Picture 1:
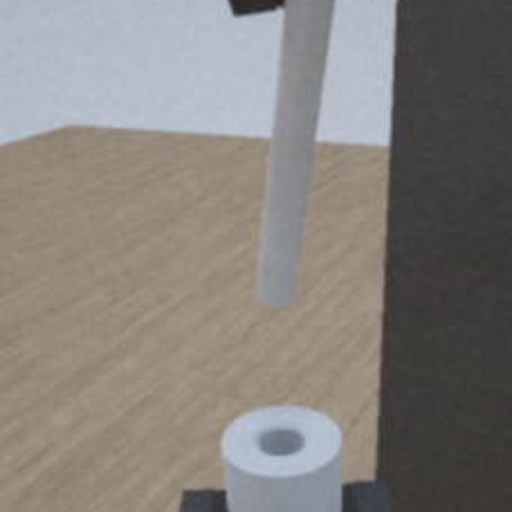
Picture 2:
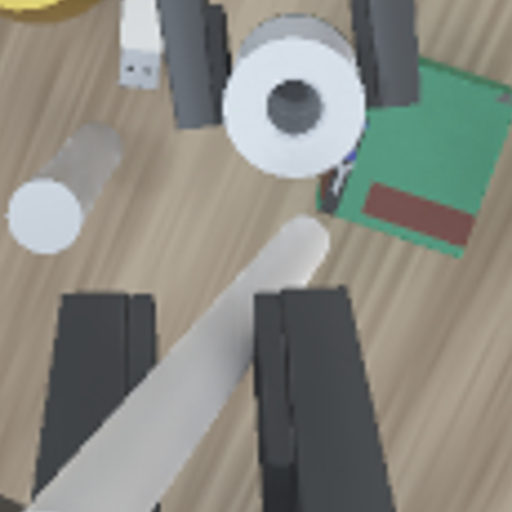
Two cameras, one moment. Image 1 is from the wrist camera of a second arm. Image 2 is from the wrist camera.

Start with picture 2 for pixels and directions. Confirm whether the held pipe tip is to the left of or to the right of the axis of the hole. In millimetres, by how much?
2 mm right

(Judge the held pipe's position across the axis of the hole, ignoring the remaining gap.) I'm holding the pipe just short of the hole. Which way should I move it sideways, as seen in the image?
Left.

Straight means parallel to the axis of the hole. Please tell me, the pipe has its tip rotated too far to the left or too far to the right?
Too far to the right.

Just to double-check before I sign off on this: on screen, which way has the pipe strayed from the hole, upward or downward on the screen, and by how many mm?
Downward, 13 mm

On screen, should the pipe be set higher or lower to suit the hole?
higher

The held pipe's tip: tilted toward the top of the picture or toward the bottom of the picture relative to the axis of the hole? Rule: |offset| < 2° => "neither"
down
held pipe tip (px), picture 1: (274, 296)
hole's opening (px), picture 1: (281, 438)
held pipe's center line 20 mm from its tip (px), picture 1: (288, 180)
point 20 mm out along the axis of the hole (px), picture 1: (275, 331)
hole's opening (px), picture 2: (293, 108)
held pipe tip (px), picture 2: (304, 241)
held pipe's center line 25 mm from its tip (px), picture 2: (267, 288)
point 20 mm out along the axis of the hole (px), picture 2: (292, 139)
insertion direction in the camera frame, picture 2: [0.11, -0.15, 0.98]
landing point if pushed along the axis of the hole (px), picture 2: (304, 200)
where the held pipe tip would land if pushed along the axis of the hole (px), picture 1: (279, 395)
